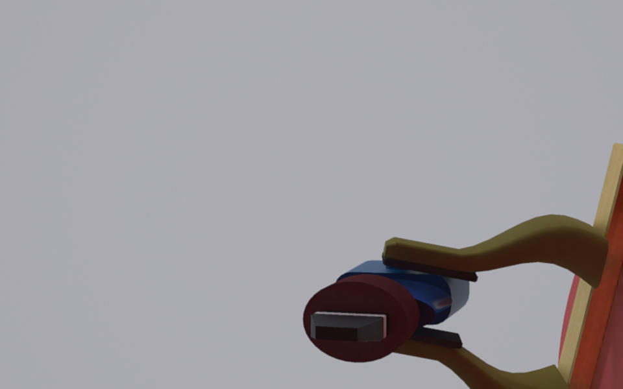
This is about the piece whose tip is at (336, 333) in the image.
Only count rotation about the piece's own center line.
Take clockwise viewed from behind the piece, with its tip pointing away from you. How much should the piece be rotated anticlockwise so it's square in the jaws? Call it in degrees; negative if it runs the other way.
13
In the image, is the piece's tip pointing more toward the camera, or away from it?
toward
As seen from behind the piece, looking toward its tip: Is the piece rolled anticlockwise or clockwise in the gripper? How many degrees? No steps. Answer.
13° clockwise
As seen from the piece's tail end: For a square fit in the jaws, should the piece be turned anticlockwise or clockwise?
anticlockwise
